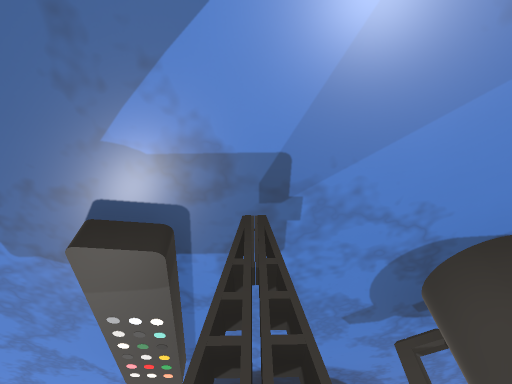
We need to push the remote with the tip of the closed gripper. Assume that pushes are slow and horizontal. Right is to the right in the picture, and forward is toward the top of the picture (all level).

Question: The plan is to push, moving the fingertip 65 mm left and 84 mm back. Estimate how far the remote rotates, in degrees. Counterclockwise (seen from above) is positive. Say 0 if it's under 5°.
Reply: 9
